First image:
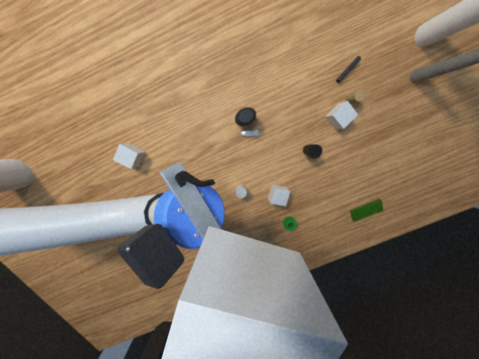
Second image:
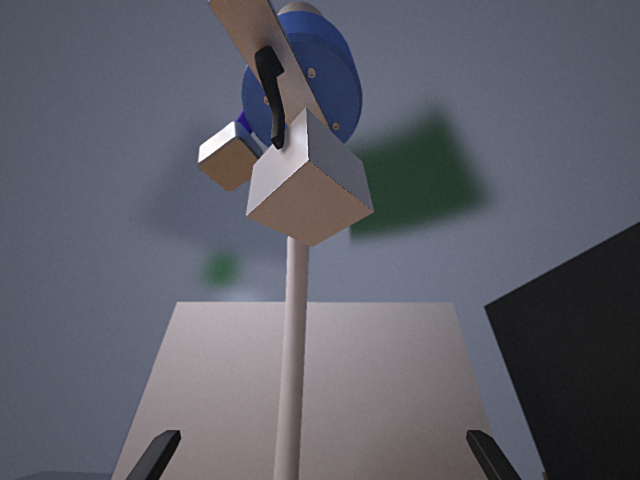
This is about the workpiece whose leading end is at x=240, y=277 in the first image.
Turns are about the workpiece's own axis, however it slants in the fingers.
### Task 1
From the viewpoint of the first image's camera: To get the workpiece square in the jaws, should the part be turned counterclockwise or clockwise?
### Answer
Counterclockwise
